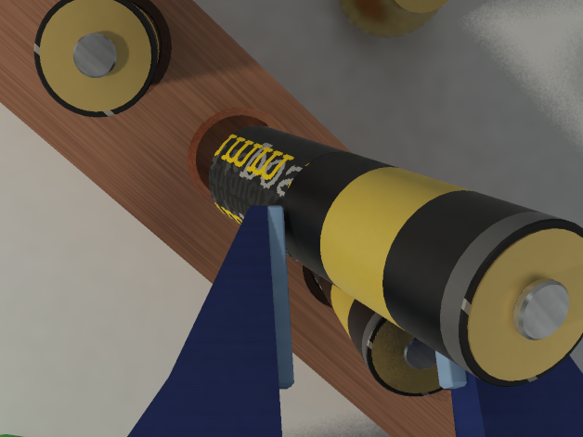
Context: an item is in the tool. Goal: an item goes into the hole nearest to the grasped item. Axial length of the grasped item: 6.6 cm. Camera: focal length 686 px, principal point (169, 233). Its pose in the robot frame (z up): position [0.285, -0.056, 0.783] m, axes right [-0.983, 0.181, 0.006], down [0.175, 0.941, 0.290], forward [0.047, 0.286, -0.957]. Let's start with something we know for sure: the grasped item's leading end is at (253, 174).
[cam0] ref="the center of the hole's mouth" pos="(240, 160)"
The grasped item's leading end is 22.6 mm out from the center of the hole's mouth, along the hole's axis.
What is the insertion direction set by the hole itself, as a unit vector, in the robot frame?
[0.00, 0.00, -1.00]

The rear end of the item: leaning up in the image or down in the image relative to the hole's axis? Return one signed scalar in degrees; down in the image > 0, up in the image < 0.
+1

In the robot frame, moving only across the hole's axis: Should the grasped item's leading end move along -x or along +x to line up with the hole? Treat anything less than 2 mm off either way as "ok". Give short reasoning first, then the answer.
Move right ≈ 0.0 mm, along [-0.98, 0.18, 0.00]
Move down in the image ≈ 1.7 mm, along [0.18, 0.98, 0.00]
x: 0.0 × -0.98 + 1.7 × 0.18 = 0.3 mm
=> ok

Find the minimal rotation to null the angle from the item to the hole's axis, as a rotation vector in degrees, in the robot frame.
[4, 18, 0]

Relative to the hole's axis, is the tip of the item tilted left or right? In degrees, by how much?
Left, 19°

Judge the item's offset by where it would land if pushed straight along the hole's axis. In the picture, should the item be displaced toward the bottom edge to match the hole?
Yes

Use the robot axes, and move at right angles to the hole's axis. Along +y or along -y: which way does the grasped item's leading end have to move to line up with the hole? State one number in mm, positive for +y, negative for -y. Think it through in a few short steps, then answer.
Move right ≈ 0.0 mm, along [-0.98, 0.18, 0.00]
Move down in the image ≈ 1.7 mm, along [0.18, 0.98, 0.00]
y: 0.0 × 0.18 + 1.7 × 0.98 = 1.7 mm
=> +1.7
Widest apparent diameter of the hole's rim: 89 px
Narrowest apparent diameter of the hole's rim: 85 px
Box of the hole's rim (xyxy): [196, 116, 283, 203]
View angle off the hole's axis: 12°
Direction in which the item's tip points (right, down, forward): [-0.33, -0.28, 0.90]
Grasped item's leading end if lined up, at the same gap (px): (252, 183)
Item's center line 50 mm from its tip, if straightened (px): (306, 263)
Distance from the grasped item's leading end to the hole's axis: 1.7 mm
